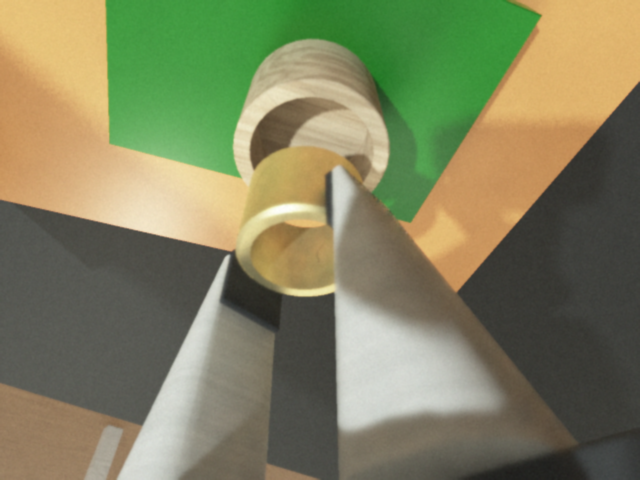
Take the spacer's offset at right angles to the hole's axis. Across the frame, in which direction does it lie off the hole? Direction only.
left
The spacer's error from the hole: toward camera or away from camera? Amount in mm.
Away from camera, 3.5 mm.
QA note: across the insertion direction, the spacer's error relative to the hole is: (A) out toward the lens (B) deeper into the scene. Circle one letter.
B
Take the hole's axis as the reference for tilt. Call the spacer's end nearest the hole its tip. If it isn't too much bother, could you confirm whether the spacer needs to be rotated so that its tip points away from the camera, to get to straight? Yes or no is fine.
Yes
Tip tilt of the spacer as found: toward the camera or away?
As found, the tip is tilted 3° toward the camera.
